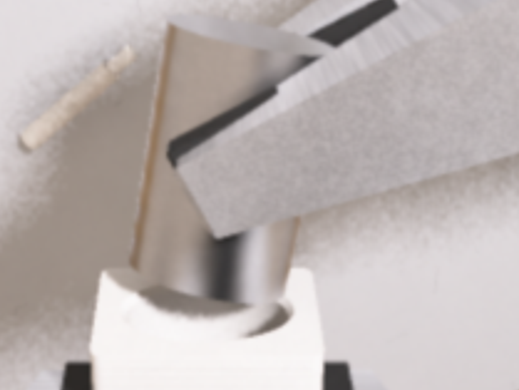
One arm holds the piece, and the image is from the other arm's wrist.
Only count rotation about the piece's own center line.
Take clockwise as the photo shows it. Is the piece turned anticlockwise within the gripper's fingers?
no
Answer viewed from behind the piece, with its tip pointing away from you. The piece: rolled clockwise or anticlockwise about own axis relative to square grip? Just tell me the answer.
clockwise
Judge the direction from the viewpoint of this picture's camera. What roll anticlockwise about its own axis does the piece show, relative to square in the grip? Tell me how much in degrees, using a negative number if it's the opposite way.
-12.2
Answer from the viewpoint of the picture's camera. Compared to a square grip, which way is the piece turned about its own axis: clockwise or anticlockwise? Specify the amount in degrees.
12.2 degrees clockwise
